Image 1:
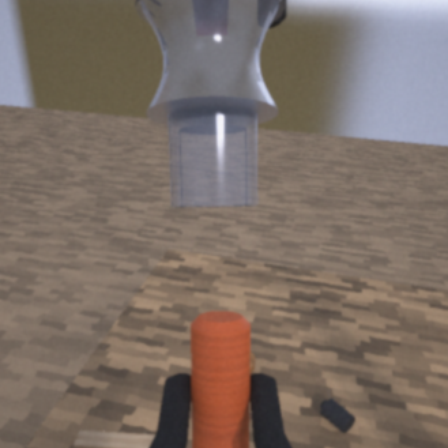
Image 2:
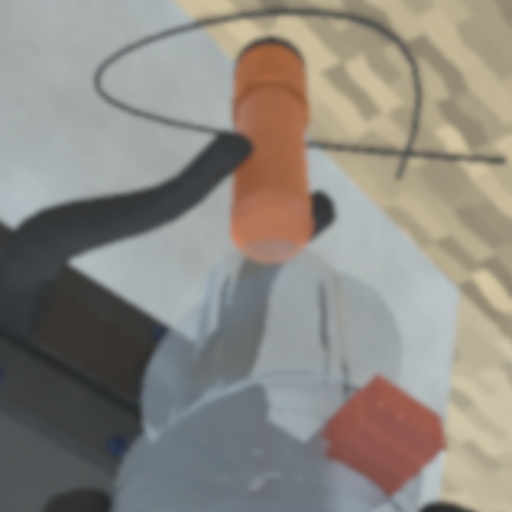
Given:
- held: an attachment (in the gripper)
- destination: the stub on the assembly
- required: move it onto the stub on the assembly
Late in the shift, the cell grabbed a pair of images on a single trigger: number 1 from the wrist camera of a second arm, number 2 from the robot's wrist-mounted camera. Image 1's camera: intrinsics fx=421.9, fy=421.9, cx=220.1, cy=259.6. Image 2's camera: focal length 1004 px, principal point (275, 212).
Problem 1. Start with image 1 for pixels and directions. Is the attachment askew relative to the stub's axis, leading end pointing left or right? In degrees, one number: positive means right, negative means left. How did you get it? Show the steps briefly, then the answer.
Leading end at (214, 206)
30 mm back along its center line: (211, 77)
If it were straight, that would be at (214, 77)
The difference has a component of 2.4 px left
At about 4.26 px/mm, that's 2.4 / 4.26 = 0.6 mm
Its tail end leans asin(0.6 / 30) = 1° that way, so its leading end points right
Final answer: +1
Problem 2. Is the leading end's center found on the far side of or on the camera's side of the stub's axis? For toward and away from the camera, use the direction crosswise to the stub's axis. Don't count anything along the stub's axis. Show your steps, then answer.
Image 1: leading end at (214, 206), stub at (220, 316)
Image 2: leading end at (273, 300), stub at (270, 232)
Let g be the gap along the axis, d the offset away from image 1's camera, and s the offset to the right in image 1
s ≈ -1.5 mm
In image 1 it looks 26.7 mm out along the axis: 0.96 g + 0.26 d = 26.7
In image 2 it looks 10.3 mm out along the axis: 0.47 g - 0.7 d + 0.54 s = 10.3
Solving: g = 27.2 mm, d = 2.4 mm
Final answer: Far side
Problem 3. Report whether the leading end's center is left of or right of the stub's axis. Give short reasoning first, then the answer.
Leading end at (214, 206), stub at (220, 316)
Gap along the axis ≈ 27.0 mm
Pushed straight on, it lands at (214, 313)
Its miss has a component of 5.9 px left
Scale that way ≈ 3.99 px/mm
Offset = 5.9 / 3.99 = 1.5 mm
Final answer: Left
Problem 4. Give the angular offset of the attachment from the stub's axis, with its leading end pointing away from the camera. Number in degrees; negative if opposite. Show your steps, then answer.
If it were straight, the attachment would be seen about 90° from end-on
It's seen about 89° from end-on
Its tail end leans 90 - 89 = 1° towards the camera, so its leading end points away from the camera
Final answer: +1
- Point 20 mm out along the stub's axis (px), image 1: (220, 235)
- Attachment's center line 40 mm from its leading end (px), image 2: (266, 482)
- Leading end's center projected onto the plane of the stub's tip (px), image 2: (272, 218)
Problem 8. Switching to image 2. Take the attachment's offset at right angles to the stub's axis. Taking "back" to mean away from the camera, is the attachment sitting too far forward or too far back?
too far forward
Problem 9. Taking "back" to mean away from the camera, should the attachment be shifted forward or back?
back
